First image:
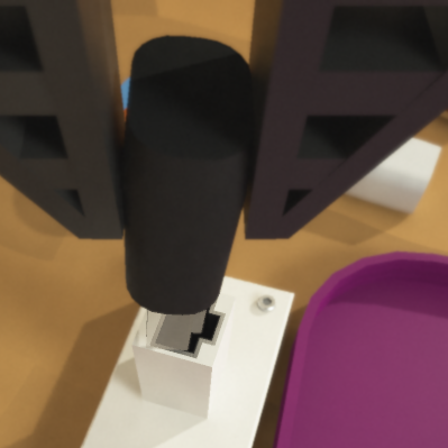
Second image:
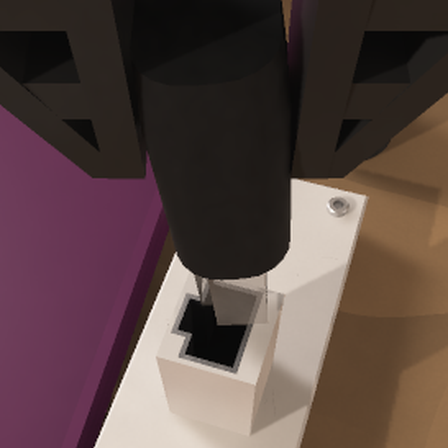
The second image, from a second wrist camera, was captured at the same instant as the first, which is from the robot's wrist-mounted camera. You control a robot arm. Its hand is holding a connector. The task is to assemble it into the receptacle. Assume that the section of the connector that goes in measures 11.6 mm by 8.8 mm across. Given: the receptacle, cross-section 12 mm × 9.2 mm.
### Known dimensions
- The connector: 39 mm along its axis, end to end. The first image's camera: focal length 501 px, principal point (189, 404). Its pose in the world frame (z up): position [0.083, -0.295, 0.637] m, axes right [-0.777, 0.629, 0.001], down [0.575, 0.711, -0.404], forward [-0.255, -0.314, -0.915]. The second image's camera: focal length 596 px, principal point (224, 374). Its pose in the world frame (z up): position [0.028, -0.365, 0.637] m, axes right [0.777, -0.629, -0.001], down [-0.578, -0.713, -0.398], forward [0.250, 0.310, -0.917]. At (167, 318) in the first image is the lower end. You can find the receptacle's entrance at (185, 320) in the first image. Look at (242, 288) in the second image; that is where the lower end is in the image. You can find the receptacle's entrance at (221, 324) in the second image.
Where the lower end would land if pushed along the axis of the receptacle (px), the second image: (241, 306)
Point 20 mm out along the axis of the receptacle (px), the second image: (220, 239)
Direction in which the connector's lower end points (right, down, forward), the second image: [0.10, 0.42, 0.90]
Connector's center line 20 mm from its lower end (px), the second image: (228, 184)
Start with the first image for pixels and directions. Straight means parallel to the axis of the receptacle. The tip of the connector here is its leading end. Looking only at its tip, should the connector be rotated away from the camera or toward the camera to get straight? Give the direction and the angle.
Toward the camera, 1.8°
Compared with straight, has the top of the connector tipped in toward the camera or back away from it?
It has tipped 1.8 degrees in toward the camera.
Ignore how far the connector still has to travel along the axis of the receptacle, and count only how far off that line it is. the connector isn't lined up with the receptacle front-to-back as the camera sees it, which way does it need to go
back, away from the camera
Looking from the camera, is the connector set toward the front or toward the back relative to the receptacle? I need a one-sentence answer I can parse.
It is set toward the front.
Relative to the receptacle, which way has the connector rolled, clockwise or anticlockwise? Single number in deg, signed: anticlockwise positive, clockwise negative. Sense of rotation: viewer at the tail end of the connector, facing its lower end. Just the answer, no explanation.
17.5
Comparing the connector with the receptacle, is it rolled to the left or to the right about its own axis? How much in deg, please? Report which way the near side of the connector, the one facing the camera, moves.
Right, 17.5°
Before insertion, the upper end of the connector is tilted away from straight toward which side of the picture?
Right
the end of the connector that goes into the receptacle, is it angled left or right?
left
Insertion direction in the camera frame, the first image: [0.00, 0.40, 0.91]
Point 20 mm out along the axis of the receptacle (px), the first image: (184, 239)
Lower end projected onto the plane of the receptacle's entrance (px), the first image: (168, 334)
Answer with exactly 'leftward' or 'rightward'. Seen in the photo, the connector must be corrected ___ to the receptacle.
rightward
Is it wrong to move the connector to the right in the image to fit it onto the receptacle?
No
